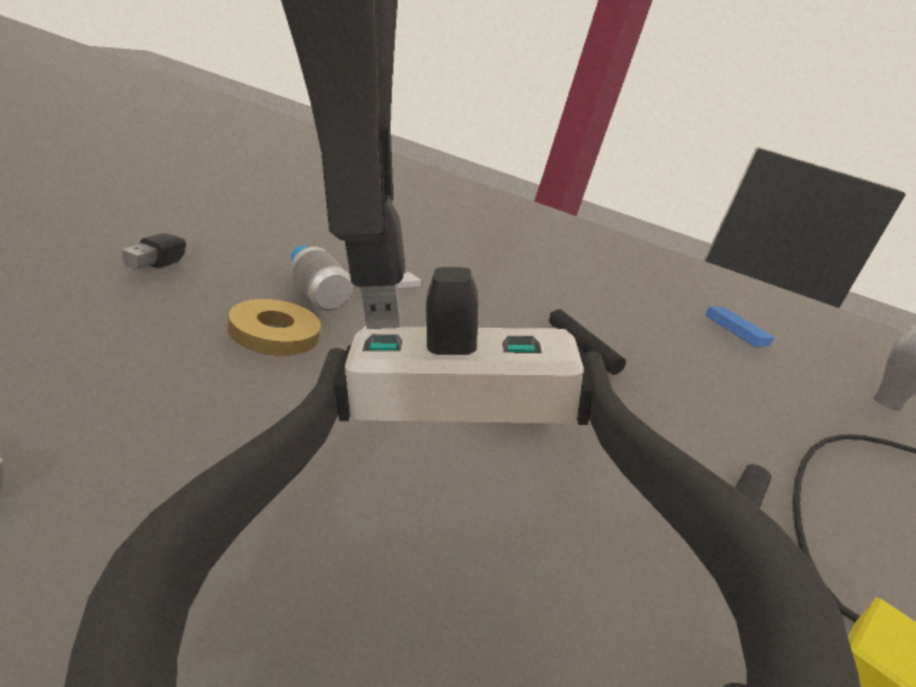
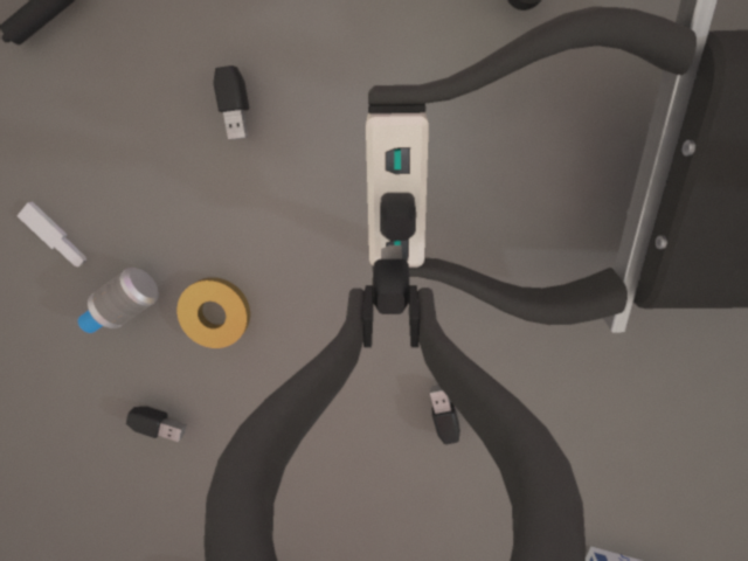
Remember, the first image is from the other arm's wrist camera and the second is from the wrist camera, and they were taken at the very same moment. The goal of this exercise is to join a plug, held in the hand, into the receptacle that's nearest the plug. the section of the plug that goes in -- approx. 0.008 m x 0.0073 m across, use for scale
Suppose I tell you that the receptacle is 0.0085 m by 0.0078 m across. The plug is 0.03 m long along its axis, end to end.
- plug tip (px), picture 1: (385, 322)
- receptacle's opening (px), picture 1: (383, 342)
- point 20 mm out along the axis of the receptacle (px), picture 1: (378, 266)
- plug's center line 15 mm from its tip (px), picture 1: (377, 264)
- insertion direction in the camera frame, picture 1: [0.00, 0.86, 0.51]
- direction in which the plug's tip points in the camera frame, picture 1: [0.07, 0.87, 0.50]
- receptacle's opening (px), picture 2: (397, 250)
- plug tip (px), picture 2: (391, 254)
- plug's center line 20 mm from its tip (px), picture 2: (391, 285)
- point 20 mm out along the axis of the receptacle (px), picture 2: (398, 276)
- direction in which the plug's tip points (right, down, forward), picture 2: [0.04, -0.57, 0.82]
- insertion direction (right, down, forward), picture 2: [0.03, -0.51, 0.86]
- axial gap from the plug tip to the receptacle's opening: 4.4 mm
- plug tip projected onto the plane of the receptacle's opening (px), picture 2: (391, 249)
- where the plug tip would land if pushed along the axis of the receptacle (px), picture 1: (386, 338)

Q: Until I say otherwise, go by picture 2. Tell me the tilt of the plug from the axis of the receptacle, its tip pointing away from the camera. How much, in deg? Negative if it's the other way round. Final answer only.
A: -4

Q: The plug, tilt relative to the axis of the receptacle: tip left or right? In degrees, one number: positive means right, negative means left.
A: +1
